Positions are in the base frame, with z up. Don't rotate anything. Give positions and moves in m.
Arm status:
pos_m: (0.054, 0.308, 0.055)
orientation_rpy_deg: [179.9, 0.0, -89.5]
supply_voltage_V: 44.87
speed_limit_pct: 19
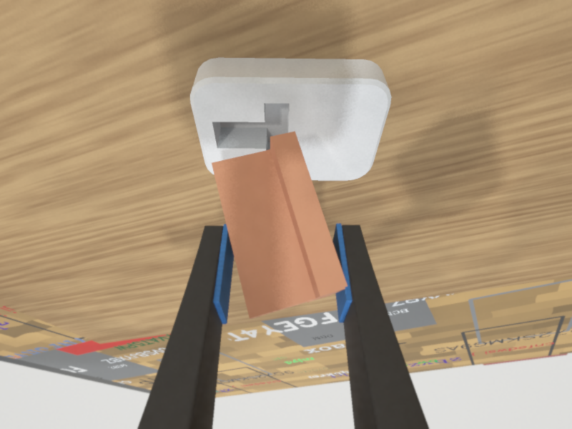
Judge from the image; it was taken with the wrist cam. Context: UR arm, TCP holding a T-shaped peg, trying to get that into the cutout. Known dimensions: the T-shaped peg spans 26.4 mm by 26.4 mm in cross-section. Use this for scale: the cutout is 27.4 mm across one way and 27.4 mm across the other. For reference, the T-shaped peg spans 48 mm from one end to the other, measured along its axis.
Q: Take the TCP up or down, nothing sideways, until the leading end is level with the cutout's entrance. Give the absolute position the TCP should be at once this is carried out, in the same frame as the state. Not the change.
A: (0.054, 0.308, 0.037)
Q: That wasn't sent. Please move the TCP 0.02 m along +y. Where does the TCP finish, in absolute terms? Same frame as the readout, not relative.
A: (0.054, 0.328, 0.055)
